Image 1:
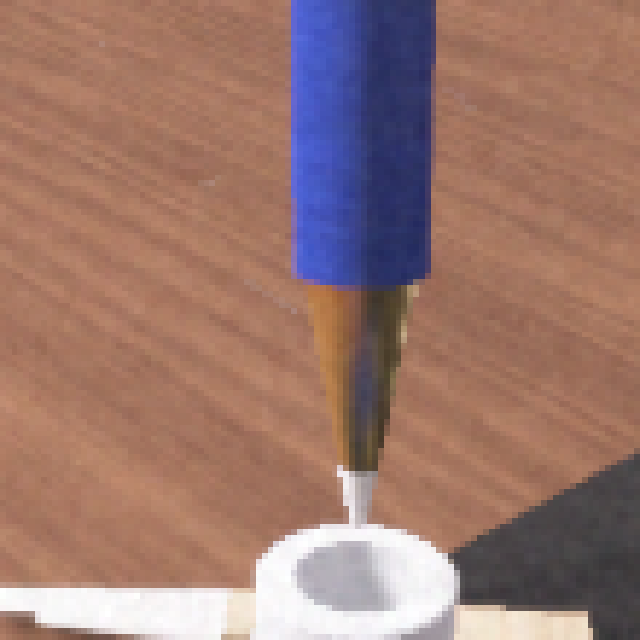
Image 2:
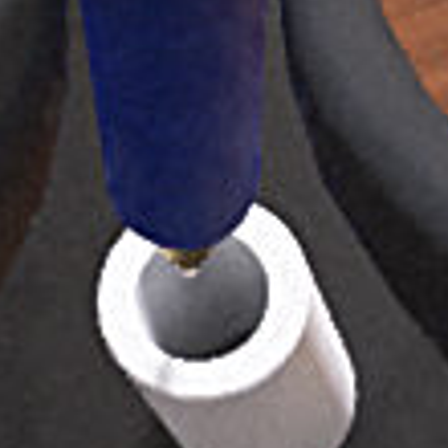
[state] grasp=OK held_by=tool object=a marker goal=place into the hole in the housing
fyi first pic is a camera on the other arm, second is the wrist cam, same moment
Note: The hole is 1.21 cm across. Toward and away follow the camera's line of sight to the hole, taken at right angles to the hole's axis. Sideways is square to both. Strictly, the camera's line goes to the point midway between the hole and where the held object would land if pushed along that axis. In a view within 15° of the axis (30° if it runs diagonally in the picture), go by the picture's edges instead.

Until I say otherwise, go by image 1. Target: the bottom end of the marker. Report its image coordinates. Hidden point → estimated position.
(358,528)

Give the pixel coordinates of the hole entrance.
(358,576)

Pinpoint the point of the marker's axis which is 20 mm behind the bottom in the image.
(360,306)

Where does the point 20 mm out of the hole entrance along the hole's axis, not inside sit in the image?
(370,377)

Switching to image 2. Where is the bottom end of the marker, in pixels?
(188,271)

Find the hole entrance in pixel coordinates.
(201,294)

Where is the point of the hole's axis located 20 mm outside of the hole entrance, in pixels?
(153,214)

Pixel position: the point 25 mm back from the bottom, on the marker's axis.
(182,169)

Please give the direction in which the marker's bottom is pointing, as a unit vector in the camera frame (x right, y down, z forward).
[0.04, 0.43, 0.90]

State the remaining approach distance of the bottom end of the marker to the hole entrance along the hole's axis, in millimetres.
5 mm

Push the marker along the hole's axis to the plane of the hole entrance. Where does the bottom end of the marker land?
(200,291)

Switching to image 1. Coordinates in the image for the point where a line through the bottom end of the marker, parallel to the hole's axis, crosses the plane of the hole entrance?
(355,578)

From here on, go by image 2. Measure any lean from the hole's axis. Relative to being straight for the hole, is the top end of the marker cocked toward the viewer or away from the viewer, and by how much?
Toward the viewer, 6°

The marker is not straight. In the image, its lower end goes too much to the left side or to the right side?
left

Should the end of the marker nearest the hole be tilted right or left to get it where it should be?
right
